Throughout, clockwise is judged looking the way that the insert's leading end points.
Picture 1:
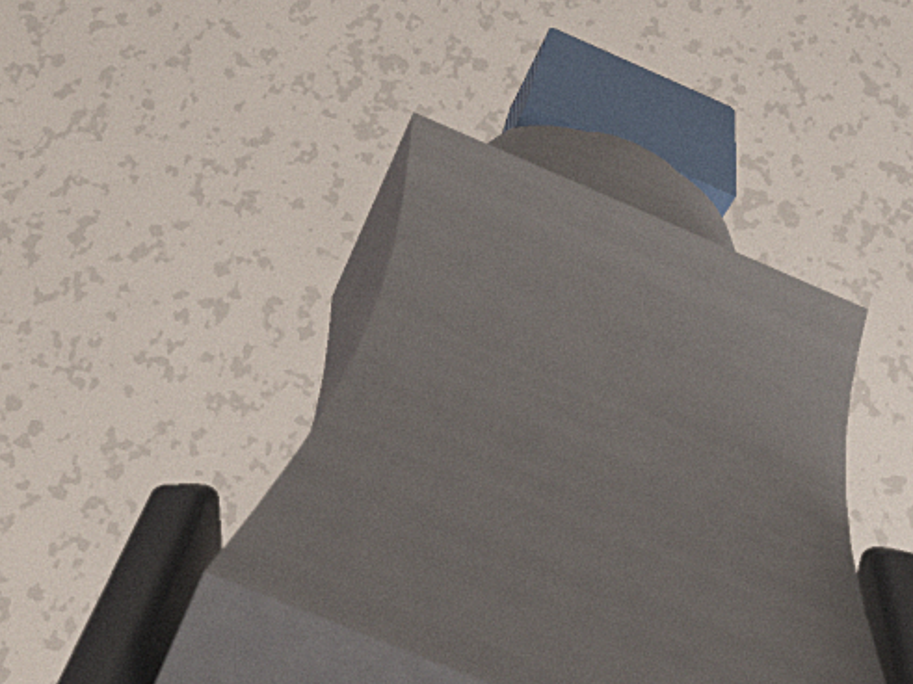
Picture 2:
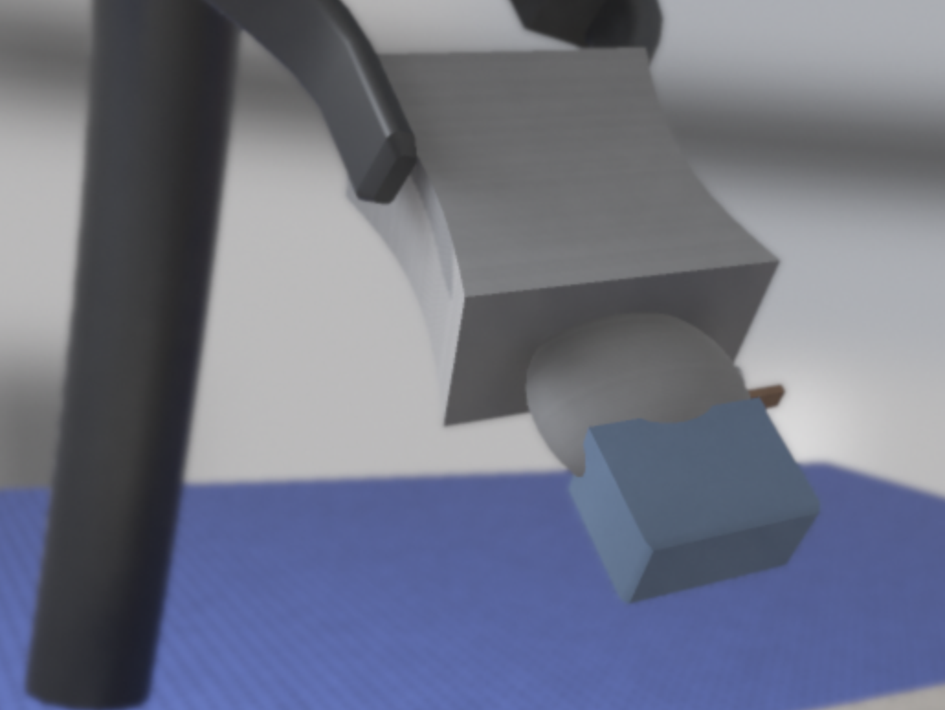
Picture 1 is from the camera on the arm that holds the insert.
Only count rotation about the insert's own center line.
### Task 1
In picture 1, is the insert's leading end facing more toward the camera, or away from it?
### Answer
away
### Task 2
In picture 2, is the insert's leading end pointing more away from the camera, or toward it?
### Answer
toward
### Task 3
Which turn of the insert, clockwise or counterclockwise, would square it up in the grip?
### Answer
counterclockwise
